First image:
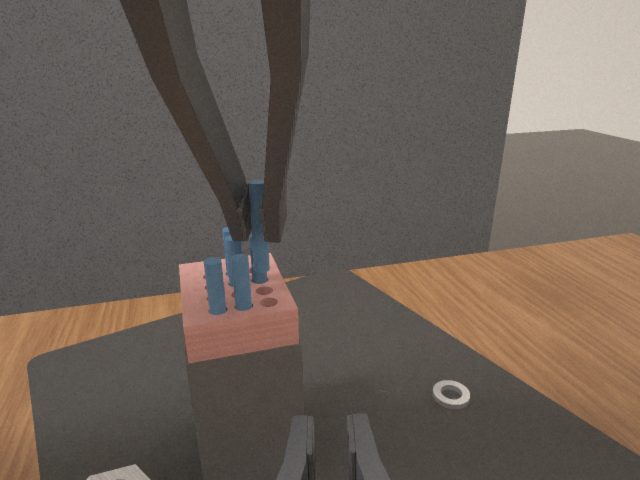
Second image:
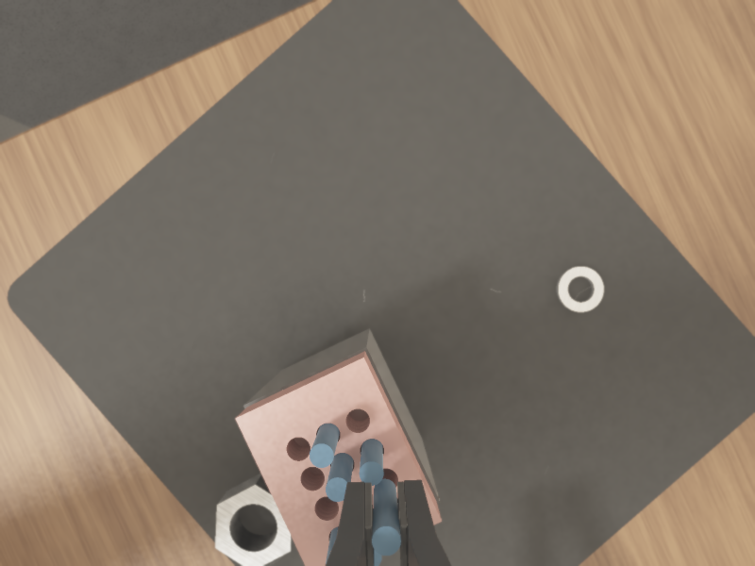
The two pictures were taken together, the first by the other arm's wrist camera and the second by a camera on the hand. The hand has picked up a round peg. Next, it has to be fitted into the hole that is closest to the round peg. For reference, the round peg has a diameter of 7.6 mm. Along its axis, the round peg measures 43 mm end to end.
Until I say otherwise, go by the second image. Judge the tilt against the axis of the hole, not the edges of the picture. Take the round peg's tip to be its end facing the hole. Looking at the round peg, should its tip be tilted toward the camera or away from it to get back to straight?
toward
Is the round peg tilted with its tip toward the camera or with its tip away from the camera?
It's tilted 3° with its tip away from the camera.
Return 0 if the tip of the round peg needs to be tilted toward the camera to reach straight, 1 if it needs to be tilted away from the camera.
0
